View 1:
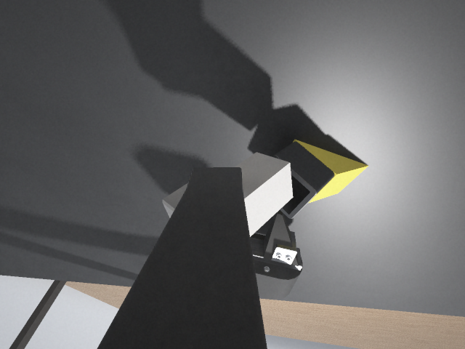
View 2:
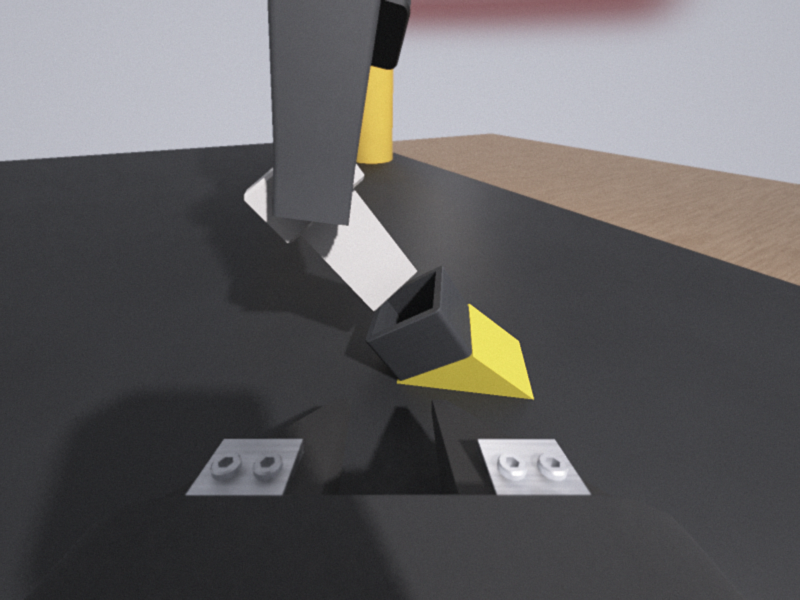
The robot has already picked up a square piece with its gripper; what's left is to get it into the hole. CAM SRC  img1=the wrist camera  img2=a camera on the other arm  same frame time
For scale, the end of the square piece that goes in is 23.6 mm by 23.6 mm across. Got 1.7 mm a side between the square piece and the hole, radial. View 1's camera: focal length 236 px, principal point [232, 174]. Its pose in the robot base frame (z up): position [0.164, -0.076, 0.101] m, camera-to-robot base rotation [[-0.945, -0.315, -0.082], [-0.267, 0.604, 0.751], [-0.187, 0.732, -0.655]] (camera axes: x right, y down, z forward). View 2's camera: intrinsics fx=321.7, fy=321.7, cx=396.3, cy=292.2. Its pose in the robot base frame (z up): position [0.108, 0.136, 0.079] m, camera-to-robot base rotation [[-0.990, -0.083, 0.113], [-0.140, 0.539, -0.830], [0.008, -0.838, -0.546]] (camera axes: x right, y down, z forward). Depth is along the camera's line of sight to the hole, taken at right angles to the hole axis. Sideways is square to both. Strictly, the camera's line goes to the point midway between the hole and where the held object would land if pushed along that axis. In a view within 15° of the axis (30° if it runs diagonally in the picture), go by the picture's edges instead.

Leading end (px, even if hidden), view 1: [275, 173]
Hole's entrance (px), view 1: [282, 188]
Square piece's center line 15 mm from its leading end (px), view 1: [258, 187]
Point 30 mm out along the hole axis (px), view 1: [251, 214]
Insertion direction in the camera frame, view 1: [0.68, -0.43, 0.59]
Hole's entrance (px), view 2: [405, 301]
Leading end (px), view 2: [386, 283]
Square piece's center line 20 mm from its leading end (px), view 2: [357, 249]
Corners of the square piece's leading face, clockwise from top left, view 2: [360, 292], [395, 260], [415, 273], [376, 310]
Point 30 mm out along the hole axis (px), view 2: [361, 241]
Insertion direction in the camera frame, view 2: [0.55, 0.74, 0.39]
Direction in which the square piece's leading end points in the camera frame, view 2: [0.57, 0.66, 0.50]
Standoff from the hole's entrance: 6 mm
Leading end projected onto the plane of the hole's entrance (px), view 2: [394, 293]
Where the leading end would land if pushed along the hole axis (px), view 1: [281, 169]
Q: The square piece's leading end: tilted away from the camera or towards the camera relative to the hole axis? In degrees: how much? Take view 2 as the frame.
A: 7.0° away
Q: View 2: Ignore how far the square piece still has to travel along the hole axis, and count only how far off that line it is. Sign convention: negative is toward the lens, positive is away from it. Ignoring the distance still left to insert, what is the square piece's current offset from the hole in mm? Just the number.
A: 13
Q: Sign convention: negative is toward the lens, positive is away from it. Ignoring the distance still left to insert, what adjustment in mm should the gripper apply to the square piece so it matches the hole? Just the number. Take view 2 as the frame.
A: -13
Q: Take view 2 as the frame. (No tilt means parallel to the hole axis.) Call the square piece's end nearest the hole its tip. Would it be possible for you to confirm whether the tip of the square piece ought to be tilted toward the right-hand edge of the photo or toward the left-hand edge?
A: It ought to be tilted toward the left-hand edge.
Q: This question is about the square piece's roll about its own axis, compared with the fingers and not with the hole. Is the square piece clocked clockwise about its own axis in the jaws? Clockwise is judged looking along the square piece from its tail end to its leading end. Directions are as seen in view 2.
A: No
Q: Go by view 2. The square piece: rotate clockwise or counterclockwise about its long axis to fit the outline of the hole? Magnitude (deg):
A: 31.6° clockwise
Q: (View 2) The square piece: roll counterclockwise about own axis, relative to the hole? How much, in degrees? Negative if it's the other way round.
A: +31.6
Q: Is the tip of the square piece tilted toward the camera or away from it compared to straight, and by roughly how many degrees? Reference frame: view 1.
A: Toward the camera, 7.7°
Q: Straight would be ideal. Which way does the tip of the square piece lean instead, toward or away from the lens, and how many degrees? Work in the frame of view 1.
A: Toward the lens, 7.7°
